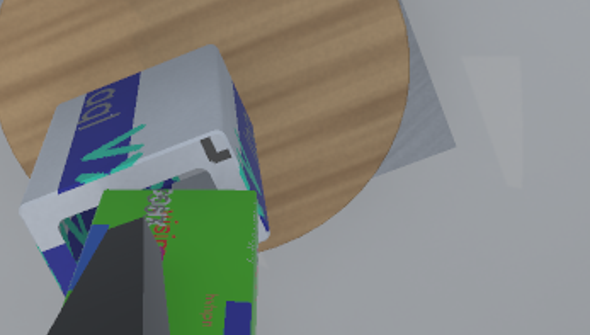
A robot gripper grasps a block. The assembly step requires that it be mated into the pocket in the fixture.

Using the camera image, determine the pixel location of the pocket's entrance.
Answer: (144, 224)
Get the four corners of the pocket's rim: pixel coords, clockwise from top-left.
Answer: (54, 222), (205, 164), (234, 225), (85, 280)
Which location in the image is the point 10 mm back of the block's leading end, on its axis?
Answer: (172, 262)
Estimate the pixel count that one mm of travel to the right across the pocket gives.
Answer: 7.5
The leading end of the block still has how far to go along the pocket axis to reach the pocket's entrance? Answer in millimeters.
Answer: 1 mm
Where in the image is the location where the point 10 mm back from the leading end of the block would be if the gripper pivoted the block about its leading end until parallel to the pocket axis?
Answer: (180, 259)
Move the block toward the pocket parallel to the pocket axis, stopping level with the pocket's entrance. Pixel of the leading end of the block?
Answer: (181, 207)
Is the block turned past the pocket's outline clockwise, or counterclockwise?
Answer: clockwise
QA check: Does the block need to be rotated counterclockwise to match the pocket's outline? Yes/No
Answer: Yes
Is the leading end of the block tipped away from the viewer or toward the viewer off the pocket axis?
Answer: Toward
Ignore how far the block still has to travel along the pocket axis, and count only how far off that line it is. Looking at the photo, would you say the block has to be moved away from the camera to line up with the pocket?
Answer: Yes
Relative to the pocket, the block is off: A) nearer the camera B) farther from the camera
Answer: A
